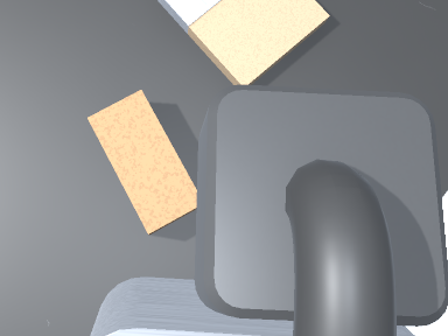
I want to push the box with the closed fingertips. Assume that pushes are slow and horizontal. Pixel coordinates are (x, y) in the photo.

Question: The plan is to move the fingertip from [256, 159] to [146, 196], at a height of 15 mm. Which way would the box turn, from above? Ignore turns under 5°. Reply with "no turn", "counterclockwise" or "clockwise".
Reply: clockwise
